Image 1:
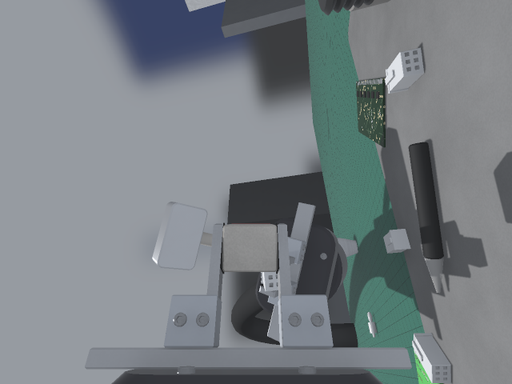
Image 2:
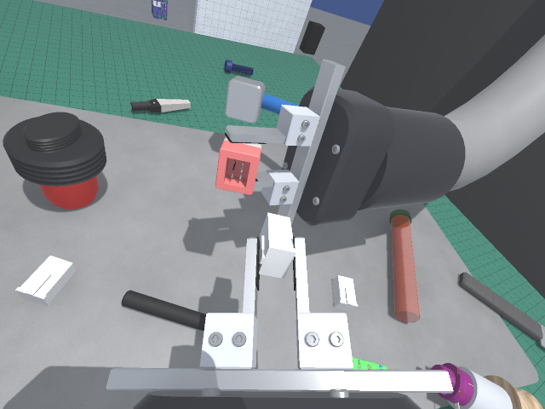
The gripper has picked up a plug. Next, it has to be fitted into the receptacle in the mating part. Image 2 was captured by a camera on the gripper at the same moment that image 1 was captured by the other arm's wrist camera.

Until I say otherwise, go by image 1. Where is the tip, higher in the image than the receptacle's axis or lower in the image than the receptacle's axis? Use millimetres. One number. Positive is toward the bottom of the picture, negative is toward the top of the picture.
22.7
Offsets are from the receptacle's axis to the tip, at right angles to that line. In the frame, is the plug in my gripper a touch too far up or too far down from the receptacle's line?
down
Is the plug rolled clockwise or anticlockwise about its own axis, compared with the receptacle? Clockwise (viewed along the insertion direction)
Clockwise
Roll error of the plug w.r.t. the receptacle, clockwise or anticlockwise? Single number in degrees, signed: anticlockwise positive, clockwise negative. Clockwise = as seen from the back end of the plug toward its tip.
-5
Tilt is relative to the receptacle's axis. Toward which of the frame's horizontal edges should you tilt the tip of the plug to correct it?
Toward the bottom edge
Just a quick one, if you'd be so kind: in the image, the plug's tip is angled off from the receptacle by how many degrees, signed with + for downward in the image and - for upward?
-3°
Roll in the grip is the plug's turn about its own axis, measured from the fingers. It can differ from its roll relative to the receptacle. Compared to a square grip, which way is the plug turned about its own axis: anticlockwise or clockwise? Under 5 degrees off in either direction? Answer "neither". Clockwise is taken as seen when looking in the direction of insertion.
Clockwise
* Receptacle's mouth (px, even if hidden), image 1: (251, 243)
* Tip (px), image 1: (276, 280)
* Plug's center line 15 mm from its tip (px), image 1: (274, 276)
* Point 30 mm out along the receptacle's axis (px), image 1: (251, 238)
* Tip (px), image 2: (274, 226)
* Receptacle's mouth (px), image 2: (236, 173)
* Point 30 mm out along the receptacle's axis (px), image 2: (227, 208)
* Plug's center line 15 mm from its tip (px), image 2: (275, 247)
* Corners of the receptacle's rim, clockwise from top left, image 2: (227, 157), (250, 162), (245, 187), (223, 183)
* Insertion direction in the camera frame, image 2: [0.02, -0.57, 0.82]
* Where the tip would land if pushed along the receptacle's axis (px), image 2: (274, 205)
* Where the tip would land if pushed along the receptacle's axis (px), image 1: (279, 289)
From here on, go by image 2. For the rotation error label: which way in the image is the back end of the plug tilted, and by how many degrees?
Right, 3°
